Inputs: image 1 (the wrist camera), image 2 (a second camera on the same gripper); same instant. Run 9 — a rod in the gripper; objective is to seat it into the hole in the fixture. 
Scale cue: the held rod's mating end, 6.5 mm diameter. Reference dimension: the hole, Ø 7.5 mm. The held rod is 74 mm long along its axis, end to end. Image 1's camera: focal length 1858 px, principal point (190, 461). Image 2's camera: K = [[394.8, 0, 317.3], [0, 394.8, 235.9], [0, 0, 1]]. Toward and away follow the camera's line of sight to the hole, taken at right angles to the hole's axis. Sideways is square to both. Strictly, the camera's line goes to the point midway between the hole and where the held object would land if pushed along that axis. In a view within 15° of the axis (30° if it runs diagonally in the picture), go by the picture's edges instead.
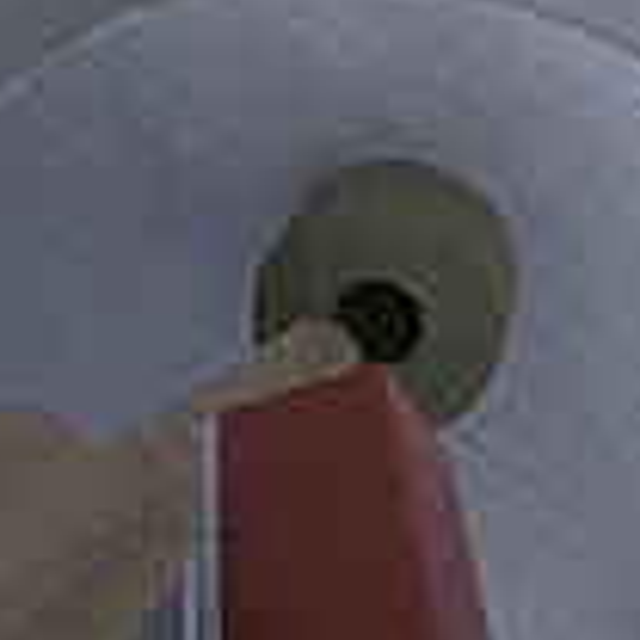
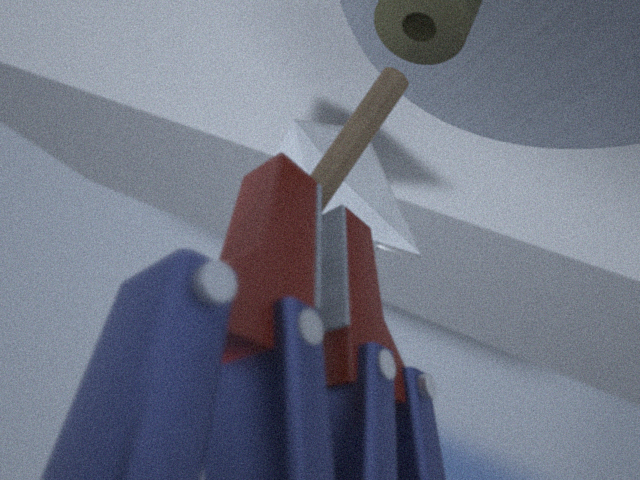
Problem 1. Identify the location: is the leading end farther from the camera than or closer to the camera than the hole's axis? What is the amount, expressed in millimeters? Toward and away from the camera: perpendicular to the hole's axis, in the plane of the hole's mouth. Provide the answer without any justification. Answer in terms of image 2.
Farther, 3 mm

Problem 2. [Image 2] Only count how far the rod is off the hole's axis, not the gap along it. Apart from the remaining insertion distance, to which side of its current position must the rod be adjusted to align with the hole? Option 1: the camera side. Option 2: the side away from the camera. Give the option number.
1

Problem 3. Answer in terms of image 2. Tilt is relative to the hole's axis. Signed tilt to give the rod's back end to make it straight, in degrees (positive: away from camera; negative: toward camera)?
-9°

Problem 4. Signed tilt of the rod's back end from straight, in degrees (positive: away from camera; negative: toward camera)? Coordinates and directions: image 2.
+9°

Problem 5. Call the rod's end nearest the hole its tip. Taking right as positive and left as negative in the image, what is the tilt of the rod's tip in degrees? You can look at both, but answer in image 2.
10°

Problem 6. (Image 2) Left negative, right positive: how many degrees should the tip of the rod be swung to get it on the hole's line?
-10°
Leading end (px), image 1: (317, 363)
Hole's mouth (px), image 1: (375, 325)
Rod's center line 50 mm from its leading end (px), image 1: (70, 543)
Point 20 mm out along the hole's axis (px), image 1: (329, 432)
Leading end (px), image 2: (395, 78)
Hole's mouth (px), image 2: (418, 28)
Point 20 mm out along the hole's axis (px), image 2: (384, 104)
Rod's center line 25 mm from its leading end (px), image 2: (329, 174)
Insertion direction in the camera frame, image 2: [0.40, -0.88, 0.24]
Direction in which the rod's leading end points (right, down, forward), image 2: [0.56, -0.82, 0.09]
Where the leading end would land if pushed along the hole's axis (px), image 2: (413, 38)
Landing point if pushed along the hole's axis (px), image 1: (344, 307)
